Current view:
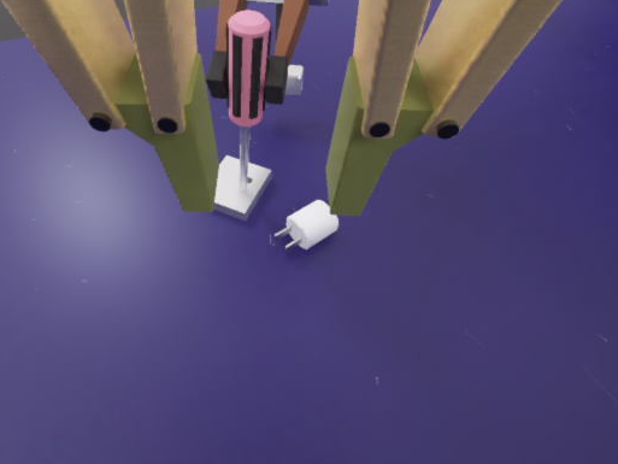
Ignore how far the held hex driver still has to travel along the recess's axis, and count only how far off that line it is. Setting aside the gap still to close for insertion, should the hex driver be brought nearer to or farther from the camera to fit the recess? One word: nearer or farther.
farther

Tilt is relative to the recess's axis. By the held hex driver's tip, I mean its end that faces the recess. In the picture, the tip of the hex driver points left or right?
left

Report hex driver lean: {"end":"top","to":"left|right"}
{"end":"top","to":"right"}

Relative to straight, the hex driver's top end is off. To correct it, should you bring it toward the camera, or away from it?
away

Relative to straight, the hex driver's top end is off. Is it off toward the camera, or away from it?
toward

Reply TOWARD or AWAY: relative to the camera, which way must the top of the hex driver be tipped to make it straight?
AWAY

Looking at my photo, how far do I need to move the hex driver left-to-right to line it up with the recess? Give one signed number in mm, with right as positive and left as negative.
+5.0 mm

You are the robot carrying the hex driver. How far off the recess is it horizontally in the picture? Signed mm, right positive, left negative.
-5.0 mm

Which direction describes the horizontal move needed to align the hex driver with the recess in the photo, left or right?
Right
